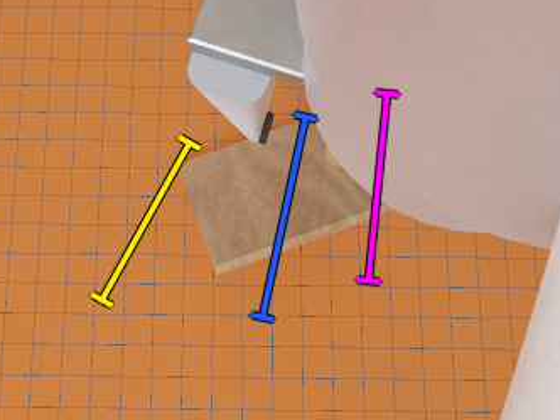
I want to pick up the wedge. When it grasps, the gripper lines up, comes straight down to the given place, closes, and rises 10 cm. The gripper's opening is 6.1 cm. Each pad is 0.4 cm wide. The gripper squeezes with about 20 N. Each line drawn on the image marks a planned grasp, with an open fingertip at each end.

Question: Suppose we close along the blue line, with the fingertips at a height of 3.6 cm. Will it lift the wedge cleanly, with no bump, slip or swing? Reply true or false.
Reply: false
